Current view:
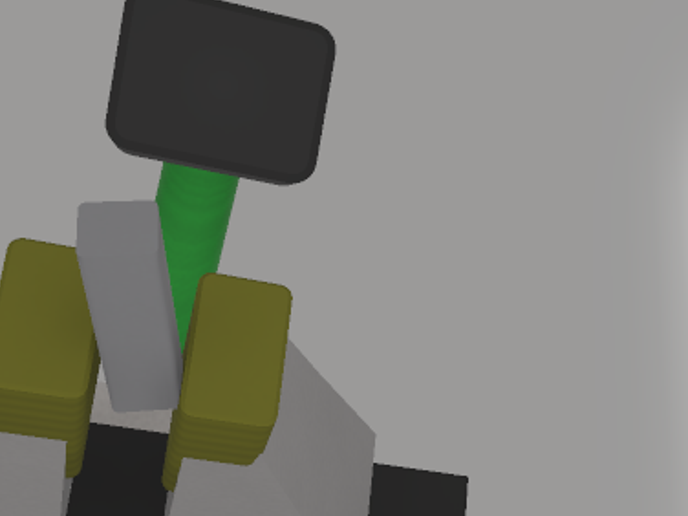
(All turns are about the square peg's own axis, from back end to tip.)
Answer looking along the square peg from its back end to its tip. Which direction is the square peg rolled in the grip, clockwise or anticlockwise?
clockwise

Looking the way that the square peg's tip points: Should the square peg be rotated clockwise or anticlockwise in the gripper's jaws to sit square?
anticlockwise

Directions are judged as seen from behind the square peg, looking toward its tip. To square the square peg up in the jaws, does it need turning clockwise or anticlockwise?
anticlockwise

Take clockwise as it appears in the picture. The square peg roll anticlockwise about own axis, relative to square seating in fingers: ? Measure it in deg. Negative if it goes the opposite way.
7
